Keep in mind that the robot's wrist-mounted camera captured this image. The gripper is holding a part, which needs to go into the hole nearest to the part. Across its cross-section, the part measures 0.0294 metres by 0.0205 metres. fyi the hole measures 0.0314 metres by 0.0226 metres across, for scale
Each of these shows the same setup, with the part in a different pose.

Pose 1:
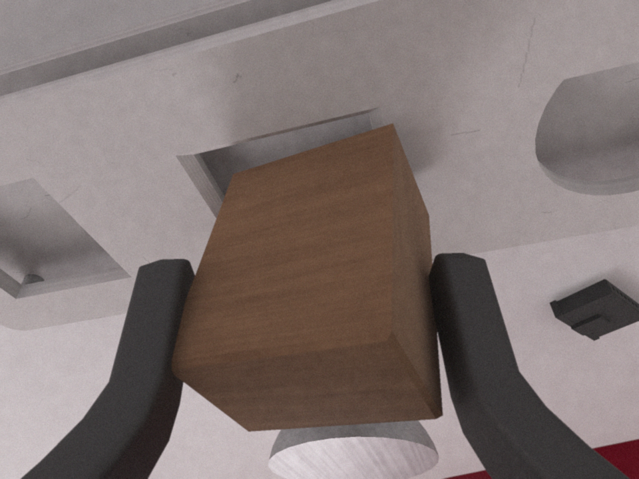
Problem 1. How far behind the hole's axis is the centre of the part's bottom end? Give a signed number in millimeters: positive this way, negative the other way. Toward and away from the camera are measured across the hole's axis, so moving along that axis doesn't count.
-1.4
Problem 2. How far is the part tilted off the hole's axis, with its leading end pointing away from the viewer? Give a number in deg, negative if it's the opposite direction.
2
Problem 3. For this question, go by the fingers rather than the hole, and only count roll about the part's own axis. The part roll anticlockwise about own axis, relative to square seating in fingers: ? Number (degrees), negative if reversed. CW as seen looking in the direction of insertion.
25
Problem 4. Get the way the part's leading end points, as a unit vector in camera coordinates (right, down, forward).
[0.11, -0.73, 0.68]
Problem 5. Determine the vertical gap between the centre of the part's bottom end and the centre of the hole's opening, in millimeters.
2.4 mm

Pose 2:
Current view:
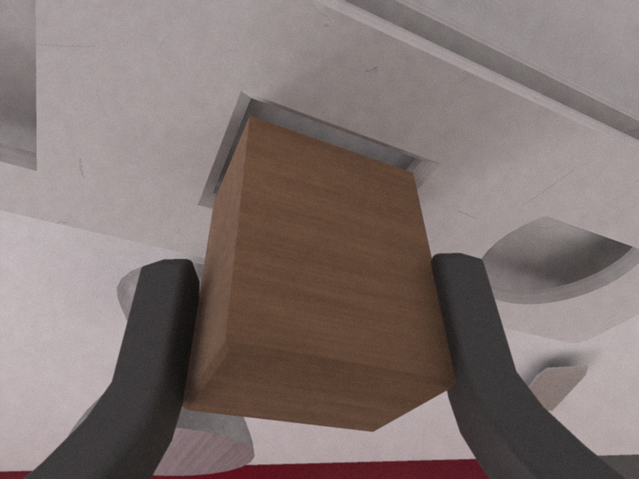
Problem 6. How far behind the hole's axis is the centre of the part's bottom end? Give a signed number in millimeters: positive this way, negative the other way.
-0.3
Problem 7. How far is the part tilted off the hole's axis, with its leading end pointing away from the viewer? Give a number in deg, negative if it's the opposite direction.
0
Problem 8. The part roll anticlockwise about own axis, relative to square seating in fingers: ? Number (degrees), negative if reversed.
-25
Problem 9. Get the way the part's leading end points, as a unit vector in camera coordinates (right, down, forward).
[-0.03, -0.78, 0.62]
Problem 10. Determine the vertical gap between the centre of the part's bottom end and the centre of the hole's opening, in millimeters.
0.2 mm

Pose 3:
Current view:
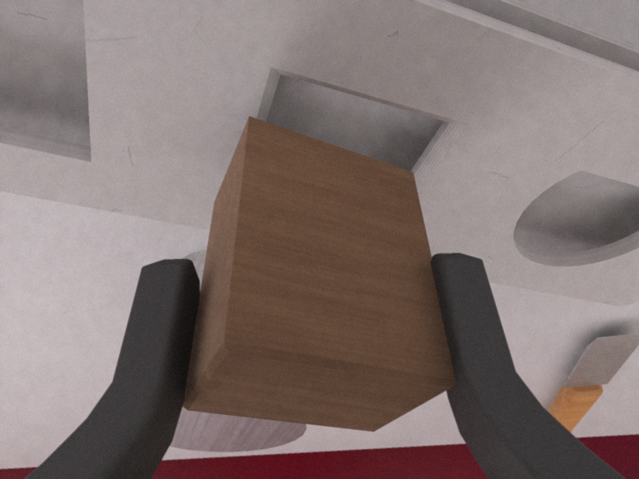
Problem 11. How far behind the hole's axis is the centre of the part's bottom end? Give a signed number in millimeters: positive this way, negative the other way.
0.3
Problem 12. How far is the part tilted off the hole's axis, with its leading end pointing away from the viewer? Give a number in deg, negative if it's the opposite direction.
0
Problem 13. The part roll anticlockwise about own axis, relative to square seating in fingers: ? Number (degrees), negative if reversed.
-25
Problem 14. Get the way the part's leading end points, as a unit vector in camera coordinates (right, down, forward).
[-0.03, -0.78, 0.62]
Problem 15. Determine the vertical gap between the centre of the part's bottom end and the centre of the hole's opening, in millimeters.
6.8 mm

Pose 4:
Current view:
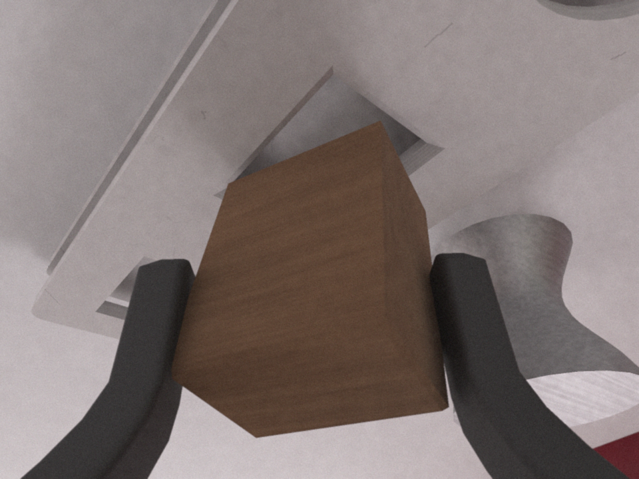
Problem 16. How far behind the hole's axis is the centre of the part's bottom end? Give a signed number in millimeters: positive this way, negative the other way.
0.6
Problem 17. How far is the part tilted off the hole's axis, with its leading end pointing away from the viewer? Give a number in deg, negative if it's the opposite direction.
7
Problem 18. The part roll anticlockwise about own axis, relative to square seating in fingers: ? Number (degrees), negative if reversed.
28
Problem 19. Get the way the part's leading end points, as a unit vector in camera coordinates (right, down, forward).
[0.08, -0.71, 0.70]
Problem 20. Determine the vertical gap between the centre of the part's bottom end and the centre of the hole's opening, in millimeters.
5.1 mm

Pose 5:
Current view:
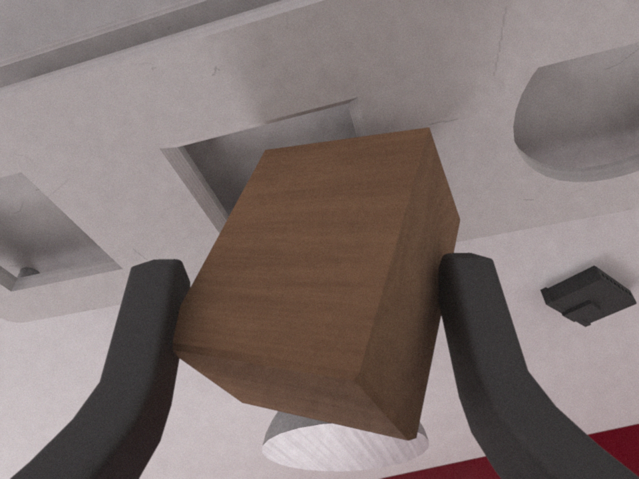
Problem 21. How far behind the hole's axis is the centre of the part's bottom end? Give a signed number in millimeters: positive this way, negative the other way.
-4.1
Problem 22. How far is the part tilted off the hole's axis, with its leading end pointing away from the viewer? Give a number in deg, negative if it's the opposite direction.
-6
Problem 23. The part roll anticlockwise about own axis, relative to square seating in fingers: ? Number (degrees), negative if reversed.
26
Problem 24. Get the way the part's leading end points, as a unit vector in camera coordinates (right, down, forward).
[0.31, -0.79, 0.53]
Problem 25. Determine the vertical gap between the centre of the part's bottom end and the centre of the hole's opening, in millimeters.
5.4 mm

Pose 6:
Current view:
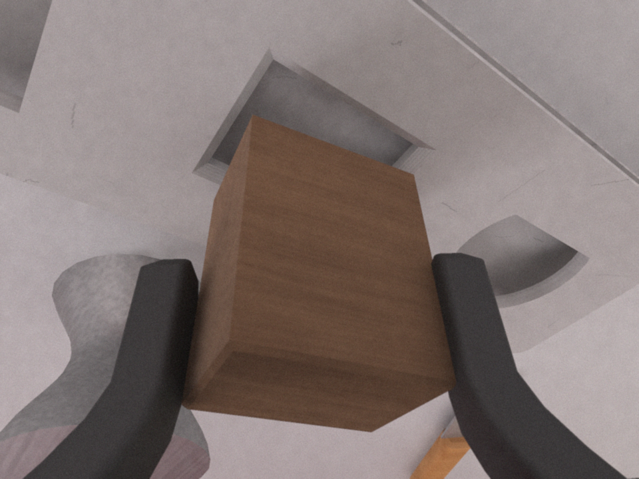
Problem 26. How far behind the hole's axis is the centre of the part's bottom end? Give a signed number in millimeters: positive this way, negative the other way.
2.2
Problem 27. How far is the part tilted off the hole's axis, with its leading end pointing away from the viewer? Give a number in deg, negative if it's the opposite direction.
-5
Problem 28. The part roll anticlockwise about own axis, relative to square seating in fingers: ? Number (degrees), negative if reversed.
-26
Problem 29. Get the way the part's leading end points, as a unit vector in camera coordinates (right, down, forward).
[-0.03, -0.78, 0.62]
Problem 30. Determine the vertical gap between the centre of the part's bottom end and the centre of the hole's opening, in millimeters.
3.6 mm

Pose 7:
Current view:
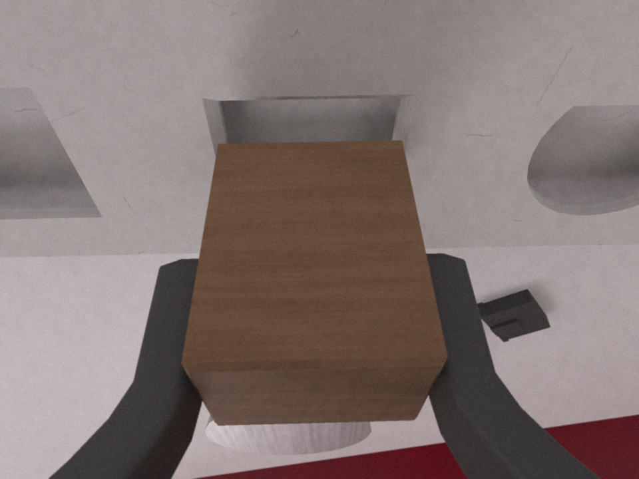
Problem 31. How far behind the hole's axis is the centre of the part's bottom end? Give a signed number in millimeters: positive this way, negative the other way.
0.0
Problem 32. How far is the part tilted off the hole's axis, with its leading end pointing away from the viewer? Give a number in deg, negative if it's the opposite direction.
0
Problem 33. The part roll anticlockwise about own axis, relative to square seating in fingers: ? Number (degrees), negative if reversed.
0
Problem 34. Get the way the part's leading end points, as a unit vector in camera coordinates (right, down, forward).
[-0.03, -0.78, 0.62]
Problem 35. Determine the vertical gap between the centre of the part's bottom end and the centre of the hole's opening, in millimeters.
7.3 mm

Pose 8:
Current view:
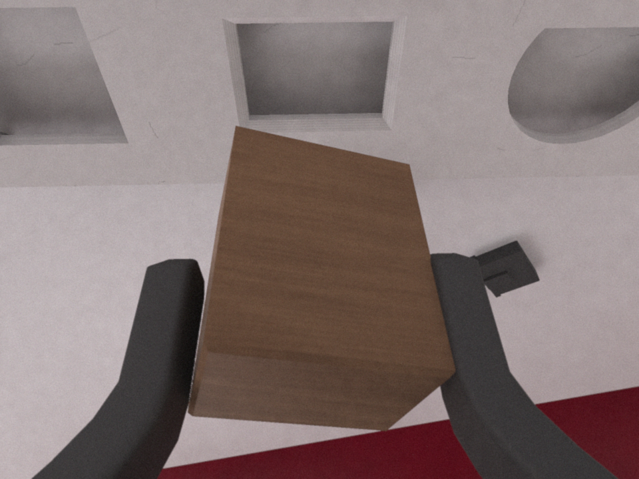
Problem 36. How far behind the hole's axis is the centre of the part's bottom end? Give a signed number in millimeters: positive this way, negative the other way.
3.8
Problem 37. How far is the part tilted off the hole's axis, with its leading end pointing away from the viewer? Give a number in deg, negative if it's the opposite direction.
0
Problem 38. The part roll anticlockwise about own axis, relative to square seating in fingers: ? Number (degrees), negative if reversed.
-17
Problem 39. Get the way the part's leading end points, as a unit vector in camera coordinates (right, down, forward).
[-0.03, -0.76, 0.65]
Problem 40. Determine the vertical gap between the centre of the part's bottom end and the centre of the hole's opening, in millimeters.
29.0 mm
